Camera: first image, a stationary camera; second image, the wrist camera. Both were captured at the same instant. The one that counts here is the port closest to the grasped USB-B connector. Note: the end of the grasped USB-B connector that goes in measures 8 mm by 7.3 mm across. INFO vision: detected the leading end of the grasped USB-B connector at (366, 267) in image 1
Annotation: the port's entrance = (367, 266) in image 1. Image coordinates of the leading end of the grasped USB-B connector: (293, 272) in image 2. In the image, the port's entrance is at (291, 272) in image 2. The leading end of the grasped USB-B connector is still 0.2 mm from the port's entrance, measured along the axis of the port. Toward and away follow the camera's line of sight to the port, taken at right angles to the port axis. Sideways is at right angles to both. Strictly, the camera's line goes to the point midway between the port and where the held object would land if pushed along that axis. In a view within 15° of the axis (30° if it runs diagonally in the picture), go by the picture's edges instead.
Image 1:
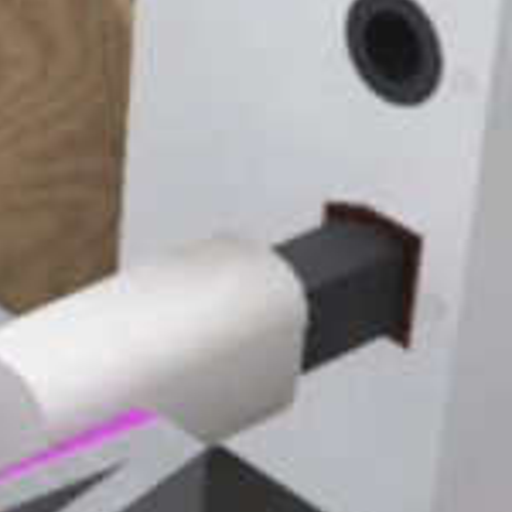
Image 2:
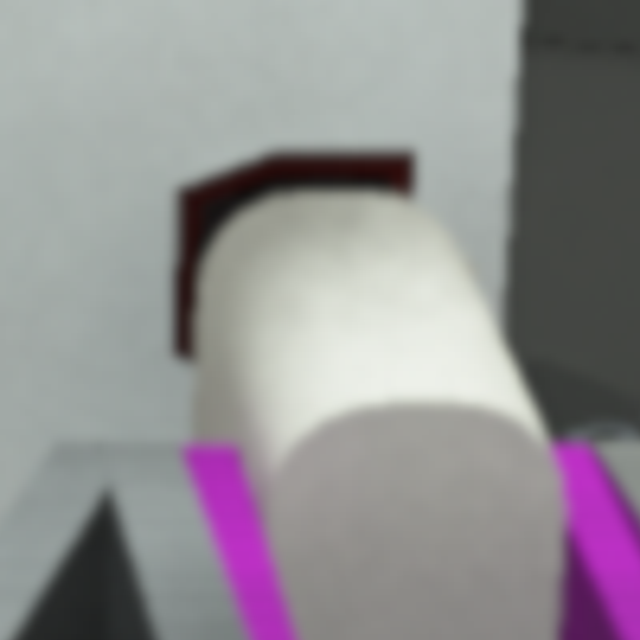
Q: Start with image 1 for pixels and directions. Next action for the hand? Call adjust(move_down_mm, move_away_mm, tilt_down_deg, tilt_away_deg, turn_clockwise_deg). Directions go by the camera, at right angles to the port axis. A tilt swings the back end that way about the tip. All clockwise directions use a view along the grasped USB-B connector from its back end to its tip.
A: adjust(0.0, 0.0, 0, 0, 0)
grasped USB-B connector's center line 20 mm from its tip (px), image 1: (176, 356)
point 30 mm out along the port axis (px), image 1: (77, 401)
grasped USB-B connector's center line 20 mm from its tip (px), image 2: (350, 429)
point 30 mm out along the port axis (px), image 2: (383, 517)
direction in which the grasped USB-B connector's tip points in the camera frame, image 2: [0.00, -0.36, 0.93]
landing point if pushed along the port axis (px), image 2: (292, 271)
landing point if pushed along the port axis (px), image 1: (368, 266)
